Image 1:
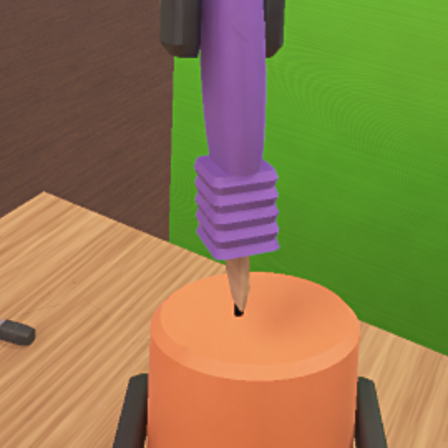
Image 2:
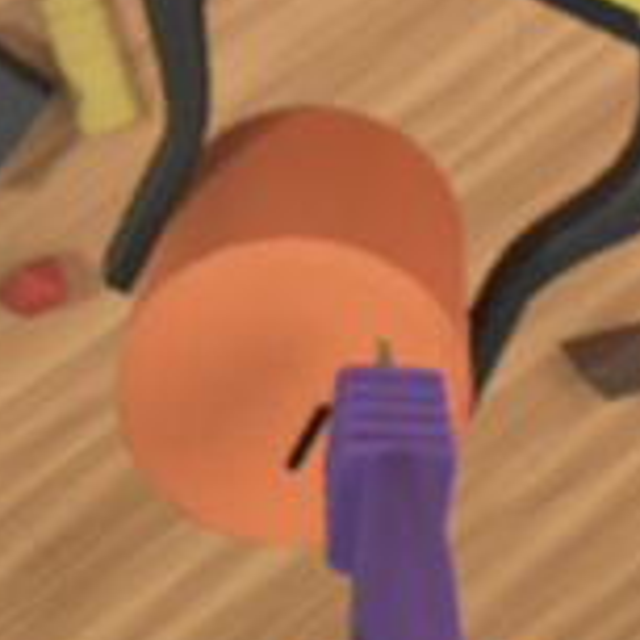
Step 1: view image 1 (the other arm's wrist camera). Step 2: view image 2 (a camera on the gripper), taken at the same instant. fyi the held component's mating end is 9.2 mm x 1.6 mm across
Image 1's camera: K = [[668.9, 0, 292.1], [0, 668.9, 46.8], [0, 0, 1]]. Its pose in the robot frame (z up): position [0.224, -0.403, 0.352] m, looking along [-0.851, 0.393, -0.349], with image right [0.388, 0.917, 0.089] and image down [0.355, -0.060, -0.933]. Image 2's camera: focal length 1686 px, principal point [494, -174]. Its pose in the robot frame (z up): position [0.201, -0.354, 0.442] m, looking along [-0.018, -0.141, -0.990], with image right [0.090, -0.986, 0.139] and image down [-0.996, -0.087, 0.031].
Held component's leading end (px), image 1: [238, 303]
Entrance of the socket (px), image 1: [239, 304]
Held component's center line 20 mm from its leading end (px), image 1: [235, 183]
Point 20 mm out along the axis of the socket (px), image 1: [243, 200]
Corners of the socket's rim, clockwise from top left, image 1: [235, 293], [244, 293], [243, 316], [233, 316]
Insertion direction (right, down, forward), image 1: [-0.05, 1.00, 0.08]
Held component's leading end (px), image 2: [377, 359]
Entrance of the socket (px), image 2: [308, 437]
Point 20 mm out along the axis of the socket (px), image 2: [294, 569]
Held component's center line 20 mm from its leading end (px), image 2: [389, 491]
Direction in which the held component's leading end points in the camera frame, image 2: [-0.12, -0.29, 0.95]
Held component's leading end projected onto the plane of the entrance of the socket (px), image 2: [379, 311]
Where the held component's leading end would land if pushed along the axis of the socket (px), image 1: [236, 354]
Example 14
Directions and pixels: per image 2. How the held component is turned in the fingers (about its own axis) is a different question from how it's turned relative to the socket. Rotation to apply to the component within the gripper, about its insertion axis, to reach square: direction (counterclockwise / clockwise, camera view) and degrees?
counterclockwise, 6°
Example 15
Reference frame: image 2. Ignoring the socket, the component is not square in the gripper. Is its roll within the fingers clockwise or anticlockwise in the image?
Clockwise
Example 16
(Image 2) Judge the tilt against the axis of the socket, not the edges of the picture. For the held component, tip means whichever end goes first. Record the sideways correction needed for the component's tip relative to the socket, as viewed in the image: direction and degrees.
Right, 4°
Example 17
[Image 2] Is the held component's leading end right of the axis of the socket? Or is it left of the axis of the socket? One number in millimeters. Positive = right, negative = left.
+7
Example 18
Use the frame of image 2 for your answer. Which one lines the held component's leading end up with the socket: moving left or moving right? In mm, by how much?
Left, 7 mm
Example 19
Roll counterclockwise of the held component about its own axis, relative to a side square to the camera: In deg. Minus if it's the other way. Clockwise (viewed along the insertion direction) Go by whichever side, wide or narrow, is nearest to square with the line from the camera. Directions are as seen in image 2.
-11
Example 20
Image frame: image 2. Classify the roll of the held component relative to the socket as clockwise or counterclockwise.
Counterclockwise
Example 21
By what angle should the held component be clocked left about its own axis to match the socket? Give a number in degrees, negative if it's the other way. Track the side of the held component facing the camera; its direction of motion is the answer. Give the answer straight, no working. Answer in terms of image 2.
-19
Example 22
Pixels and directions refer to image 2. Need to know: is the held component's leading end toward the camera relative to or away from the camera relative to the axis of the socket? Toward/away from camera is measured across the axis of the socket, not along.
Toward
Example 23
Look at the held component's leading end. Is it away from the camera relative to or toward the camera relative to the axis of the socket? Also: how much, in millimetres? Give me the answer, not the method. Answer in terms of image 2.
Toward, 16 mm
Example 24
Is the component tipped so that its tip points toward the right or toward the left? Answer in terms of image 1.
Its tip points toward the right.
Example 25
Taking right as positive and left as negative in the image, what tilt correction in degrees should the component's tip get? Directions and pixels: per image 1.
-4°
